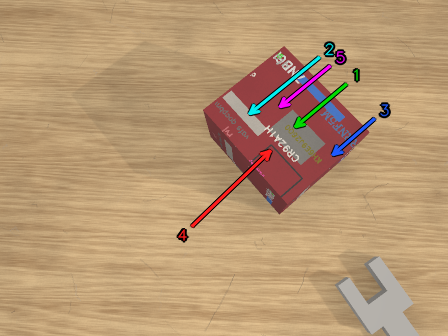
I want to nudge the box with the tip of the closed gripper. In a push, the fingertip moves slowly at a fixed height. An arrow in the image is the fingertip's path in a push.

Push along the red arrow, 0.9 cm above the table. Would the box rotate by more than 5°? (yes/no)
no
